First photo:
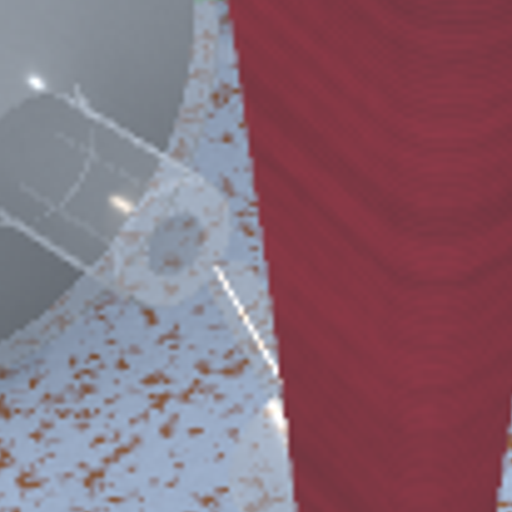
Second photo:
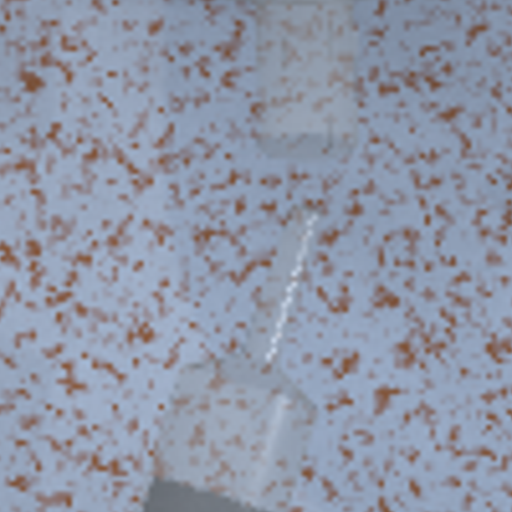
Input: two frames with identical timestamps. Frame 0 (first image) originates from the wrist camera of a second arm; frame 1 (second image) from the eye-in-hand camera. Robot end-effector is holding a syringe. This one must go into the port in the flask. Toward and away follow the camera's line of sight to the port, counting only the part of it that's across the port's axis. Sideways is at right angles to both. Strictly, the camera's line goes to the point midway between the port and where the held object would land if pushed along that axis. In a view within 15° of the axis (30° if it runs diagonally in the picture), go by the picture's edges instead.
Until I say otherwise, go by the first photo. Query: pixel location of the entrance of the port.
x=176, y=245

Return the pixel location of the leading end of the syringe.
x=230, y=279

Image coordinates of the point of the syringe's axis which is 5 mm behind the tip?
x=255, y=322

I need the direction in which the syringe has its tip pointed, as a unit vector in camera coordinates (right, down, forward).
[-0.45, -0.61, 0.65]

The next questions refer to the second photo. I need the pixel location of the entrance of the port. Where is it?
x=308, y=147

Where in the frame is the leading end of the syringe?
x=307, y=208

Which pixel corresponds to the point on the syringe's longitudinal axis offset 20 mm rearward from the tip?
x=248, y=395

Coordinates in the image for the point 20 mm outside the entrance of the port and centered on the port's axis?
x=310, y=338

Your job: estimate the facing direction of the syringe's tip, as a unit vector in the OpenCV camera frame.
[0.31, -0.95, -0.05]

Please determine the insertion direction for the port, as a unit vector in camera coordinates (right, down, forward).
[0.01, -1.00, 0.09]

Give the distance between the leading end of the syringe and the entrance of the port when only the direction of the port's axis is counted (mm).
6.6

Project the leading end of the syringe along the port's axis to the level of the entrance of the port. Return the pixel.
x=306, y=147

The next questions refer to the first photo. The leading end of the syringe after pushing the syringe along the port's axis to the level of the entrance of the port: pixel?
x=173, y=243

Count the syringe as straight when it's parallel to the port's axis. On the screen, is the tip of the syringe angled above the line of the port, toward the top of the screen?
Yes

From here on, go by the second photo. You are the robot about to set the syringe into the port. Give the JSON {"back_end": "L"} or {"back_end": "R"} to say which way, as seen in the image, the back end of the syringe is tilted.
{"back_end": "L"}

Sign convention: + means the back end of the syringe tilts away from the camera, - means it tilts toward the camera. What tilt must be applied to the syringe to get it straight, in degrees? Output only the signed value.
-6
